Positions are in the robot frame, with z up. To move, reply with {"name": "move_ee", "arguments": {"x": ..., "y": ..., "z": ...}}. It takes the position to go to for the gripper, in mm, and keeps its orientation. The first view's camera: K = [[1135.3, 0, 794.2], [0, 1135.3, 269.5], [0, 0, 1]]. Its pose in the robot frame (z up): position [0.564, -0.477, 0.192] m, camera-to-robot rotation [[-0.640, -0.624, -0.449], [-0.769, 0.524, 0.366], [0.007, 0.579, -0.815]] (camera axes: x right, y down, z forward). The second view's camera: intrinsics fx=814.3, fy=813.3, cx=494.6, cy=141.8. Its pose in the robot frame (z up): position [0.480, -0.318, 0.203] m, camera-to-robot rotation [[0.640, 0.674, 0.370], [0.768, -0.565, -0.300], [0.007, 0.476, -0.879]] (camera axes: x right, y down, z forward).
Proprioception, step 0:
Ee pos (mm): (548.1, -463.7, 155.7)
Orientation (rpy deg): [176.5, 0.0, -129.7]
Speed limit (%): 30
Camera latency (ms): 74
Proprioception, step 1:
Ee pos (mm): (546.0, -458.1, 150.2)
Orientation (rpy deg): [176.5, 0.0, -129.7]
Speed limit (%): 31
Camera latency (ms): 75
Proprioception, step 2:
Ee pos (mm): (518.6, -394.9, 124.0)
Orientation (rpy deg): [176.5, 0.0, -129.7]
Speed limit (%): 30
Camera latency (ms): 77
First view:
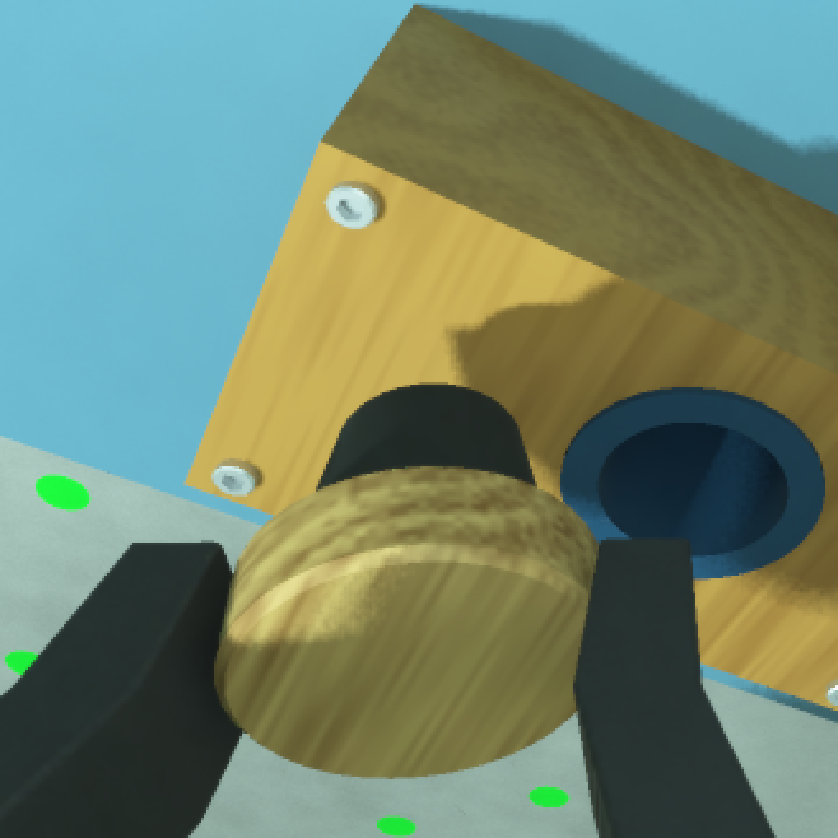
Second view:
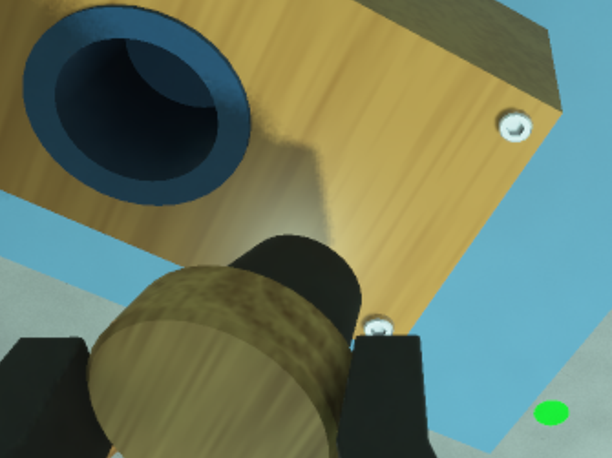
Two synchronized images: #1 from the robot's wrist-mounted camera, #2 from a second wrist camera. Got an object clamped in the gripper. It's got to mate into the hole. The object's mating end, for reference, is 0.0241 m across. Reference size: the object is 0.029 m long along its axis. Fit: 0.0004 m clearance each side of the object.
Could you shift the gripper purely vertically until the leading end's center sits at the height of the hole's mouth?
{"name": "move_ee", "arguments": {"x": 518.6, "y": -394.9, "z": 109.1}}
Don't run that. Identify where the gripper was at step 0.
(548.1, -463.7, 155.7)
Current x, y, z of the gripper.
(518.6, -394.9, 124.0)
